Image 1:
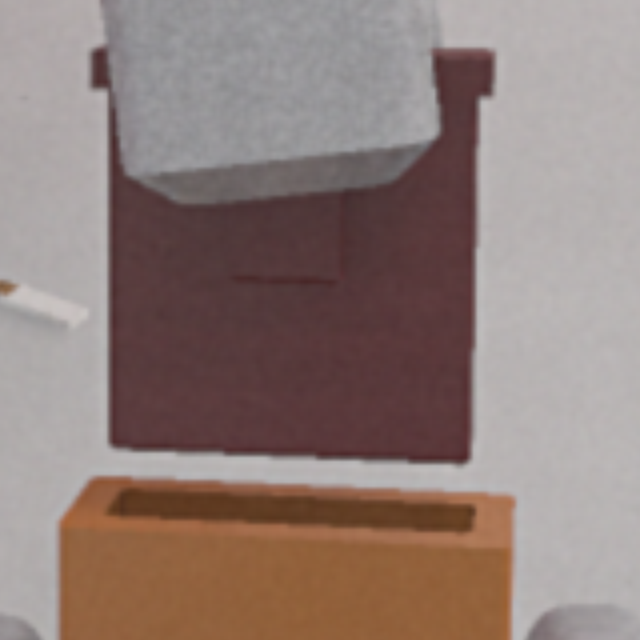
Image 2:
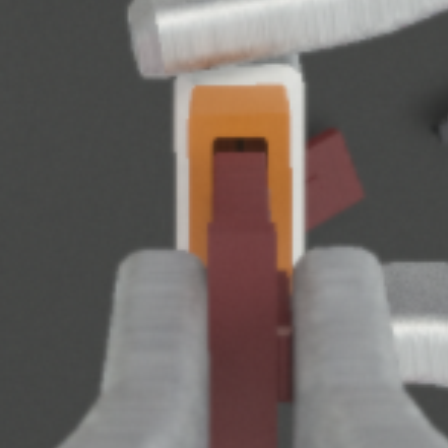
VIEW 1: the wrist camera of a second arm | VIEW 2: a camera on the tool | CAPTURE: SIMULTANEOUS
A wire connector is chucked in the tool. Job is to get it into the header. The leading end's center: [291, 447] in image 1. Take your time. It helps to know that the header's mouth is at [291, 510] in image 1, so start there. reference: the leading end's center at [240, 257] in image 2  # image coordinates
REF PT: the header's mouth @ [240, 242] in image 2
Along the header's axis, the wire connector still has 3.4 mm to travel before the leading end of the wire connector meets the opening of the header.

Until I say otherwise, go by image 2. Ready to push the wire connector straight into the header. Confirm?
Yes. It's lined up and straight, so slide it straight in.

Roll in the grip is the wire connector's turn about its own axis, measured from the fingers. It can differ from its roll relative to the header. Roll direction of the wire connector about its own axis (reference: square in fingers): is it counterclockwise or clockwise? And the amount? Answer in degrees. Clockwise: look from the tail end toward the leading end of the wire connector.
0 degrees
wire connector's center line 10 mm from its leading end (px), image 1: [293, 261]
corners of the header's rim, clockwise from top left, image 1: [121, 488], [476, 504], [473, 533], [102, 516]
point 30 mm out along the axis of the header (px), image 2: [243, 403]
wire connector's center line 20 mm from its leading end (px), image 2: [242, 361]
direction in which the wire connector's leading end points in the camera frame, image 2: [-0.01, -0.15, 0.99]
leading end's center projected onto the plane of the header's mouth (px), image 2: [240, 242]
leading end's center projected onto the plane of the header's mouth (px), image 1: [291, 510]
